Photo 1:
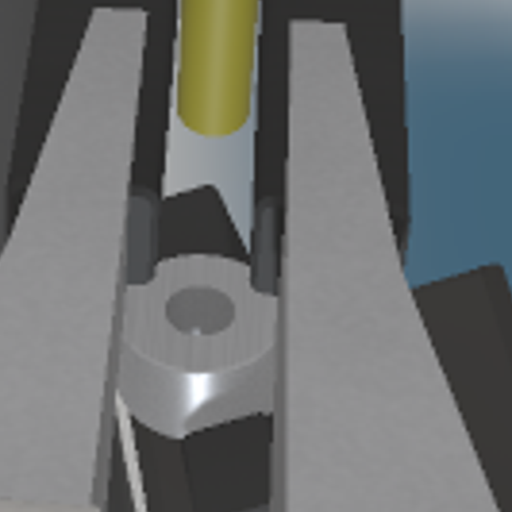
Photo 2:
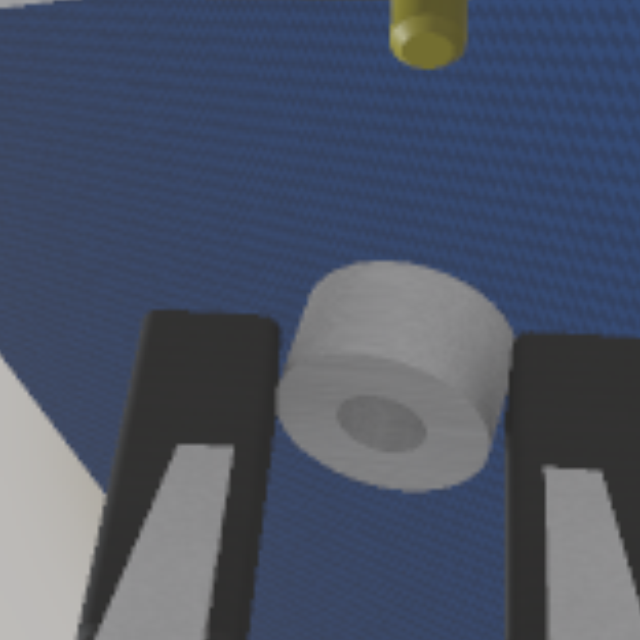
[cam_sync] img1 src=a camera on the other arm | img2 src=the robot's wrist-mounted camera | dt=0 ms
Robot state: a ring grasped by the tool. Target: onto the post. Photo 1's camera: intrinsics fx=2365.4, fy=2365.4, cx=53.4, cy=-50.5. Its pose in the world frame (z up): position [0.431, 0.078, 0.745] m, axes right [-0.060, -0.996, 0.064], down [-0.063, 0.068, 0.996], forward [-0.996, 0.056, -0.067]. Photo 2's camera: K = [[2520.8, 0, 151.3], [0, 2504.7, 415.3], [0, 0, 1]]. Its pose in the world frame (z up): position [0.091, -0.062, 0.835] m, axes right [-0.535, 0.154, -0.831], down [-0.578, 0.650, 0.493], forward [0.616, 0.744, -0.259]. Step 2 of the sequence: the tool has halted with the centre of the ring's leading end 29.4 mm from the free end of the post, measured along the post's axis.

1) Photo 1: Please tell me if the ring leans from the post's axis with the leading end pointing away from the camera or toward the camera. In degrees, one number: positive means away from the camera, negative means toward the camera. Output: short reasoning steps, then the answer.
Leading end at (200, 310)
10 mm back along its center line: (200, 384)
If it were straight, that would be at (196, 369)
The difference has a component of 16.5 px toward the camera
At about 8.61 px/mm, that's 16.5 / 8.61 = 1.9 mm
Its rear end leans asin(1.9 / 10) = 11° that way, so its leading end points away from the camera
Final answer: 11
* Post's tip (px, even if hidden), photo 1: (212, 115)
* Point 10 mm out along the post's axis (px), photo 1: (208, 186)
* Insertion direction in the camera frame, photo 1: [-0.01, -0.69, -0.73]
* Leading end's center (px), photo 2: (411, 330)
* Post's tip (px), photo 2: (427, 50)
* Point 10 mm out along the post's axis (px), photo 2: (422, 140)
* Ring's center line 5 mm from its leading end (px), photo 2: (395, 380)
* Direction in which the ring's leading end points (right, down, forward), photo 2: [0.30, -0.78, 0.55]
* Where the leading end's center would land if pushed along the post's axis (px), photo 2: (428, 51)
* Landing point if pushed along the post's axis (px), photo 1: (212, 115)
